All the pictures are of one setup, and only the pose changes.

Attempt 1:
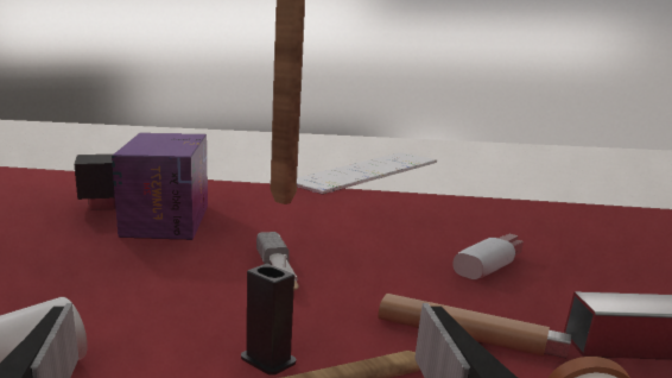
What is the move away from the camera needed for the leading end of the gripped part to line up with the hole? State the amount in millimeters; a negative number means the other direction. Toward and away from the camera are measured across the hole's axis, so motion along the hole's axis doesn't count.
2.9
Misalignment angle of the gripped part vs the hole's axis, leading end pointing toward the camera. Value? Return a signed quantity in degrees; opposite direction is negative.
0

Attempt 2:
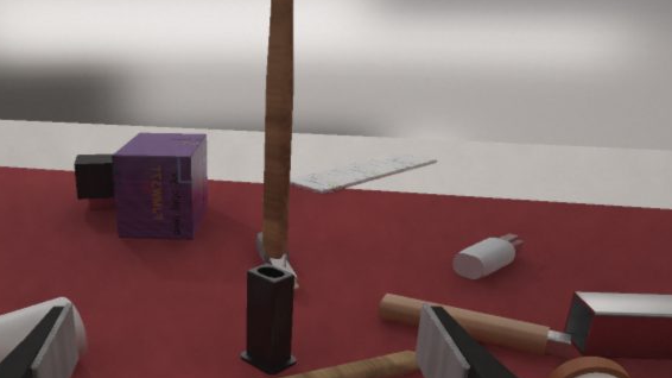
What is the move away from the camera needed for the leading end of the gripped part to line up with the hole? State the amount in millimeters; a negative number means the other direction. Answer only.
1.2
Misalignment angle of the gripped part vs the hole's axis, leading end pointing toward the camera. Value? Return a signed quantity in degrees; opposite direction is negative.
0

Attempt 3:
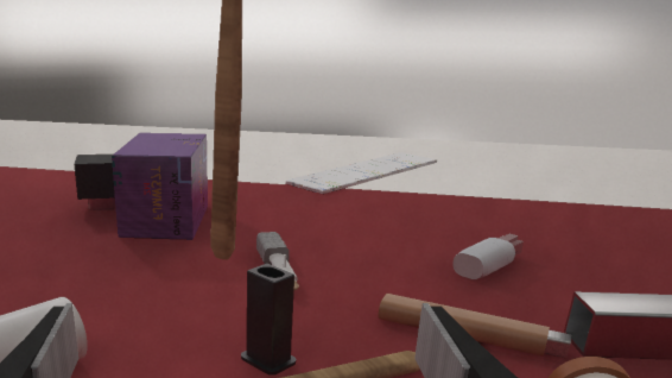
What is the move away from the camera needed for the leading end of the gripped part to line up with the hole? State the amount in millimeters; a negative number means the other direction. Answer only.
-7.9
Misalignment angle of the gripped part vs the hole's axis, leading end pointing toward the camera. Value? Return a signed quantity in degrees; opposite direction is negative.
1

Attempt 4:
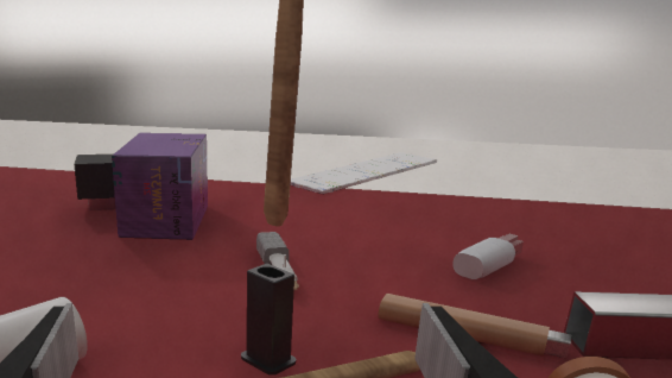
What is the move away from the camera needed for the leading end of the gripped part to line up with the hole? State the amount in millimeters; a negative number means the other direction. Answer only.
5.5
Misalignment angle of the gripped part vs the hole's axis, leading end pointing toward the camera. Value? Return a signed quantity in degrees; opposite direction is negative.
5

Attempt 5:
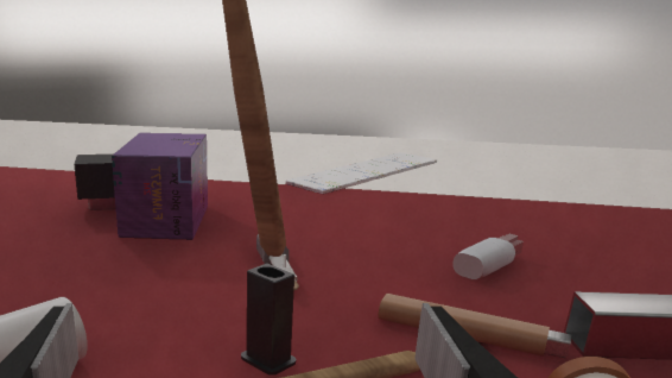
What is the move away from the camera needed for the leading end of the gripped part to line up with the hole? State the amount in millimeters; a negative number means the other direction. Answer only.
-1.4
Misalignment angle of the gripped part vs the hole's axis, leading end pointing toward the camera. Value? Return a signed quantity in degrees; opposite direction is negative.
-8
